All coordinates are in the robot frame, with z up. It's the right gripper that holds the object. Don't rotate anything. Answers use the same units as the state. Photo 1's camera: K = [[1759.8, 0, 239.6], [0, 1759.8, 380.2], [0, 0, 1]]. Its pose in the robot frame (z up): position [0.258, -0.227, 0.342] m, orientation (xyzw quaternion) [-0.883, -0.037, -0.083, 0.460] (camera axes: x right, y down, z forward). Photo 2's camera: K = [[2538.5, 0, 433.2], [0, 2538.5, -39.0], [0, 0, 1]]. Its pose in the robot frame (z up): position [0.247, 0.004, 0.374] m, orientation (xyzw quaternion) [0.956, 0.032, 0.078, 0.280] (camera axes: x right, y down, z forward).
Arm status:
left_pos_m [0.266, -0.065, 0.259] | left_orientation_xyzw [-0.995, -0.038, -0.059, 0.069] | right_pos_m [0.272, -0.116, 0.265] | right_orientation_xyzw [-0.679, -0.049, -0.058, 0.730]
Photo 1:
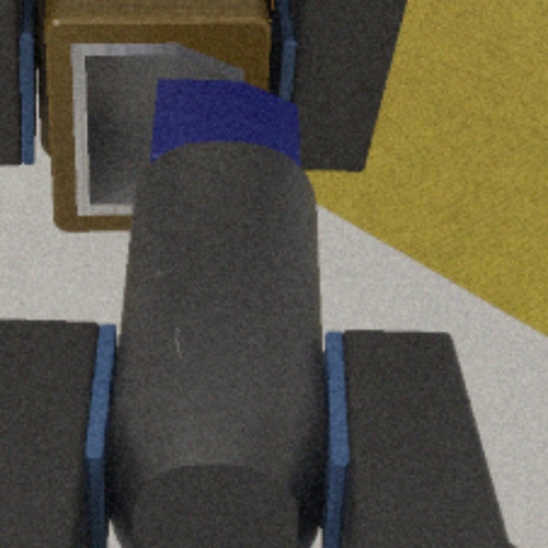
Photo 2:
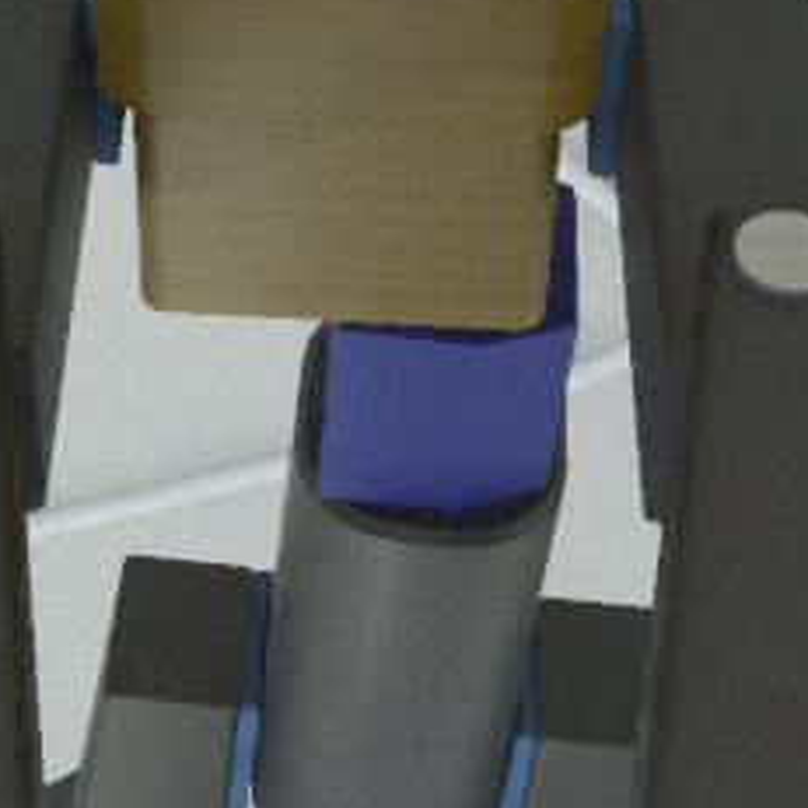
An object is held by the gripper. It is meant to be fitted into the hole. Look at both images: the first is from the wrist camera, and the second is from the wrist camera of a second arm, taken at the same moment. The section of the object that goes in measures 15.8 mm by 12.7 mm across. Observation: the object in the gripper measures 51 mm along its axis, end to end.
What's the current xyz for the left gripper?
[0.266, -0.065, 0.259]

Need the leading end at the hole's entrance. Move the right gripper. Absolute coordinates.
[0.266, -0.112, 0.264]
